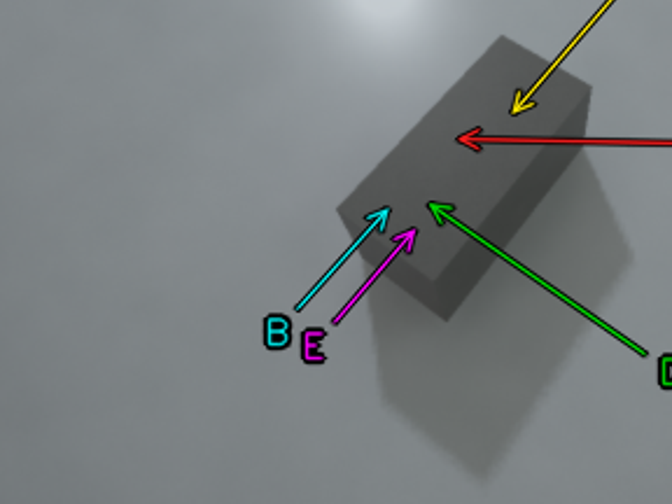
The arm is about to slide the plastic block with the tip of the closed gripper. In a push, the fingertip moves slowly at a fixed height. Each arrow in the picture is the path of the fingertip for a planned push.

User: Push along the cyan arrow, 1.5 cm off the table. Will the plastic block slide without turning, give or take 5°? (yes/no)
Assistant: no
